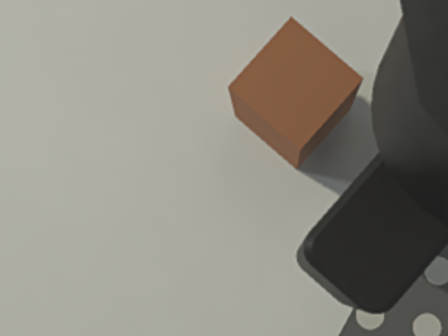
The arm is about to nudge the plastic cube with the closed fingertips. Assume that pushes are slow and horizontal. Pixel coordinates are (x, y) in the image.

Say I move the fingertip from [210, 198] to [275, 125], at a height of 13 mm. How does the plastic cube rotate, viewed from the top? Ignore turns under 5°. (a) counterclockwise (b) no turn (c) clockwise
b
